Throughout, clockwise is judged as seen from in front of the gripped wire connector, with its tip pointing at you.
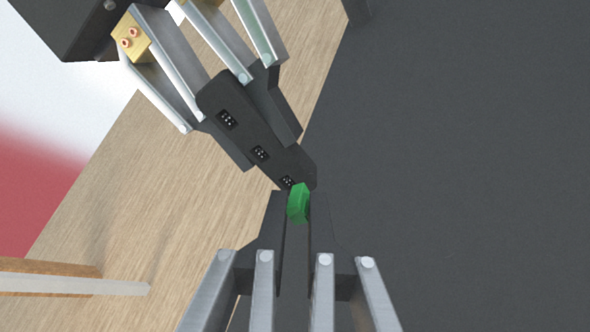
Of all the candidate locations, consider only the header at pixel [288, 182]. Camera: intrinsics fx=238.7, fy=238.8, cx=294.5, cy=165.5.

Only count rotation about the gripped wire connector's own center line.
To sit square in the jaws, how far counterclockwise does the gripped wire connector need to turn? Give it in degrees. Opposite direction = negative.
29
